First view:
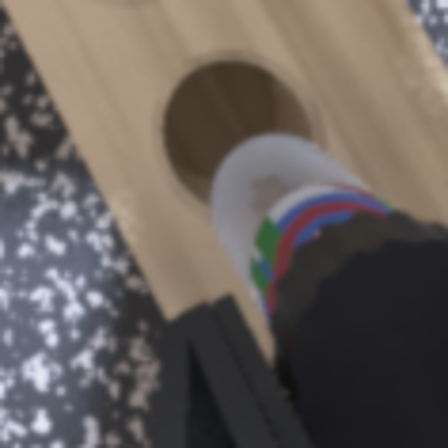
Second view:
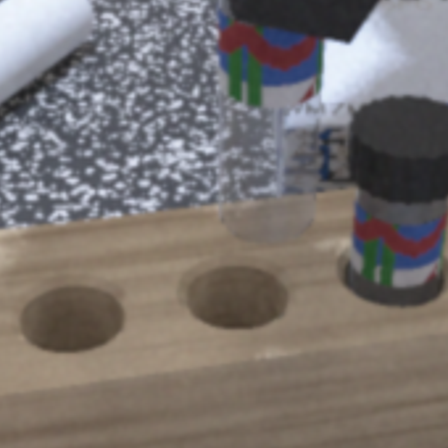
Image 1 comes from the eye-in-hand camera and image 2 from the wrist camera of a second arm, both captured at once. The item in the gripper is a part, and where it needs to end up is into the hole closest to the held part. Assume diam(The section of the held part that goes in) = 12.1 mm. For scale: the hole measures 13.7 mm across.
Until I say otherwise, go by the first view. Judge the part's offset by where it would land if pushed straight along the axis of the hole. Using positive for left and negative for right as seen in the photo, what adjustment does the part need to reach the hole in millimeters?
+1.4 mm

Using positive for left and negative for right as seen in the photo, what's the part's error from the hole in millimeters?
-1.4 mm

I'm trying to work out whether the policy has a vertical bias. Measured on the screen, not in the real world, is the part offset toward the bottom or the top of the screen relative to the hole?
Bottom

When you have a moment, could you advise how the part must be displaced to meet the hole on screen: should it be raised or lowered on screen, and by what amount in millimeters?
Raised, 3.4 mm
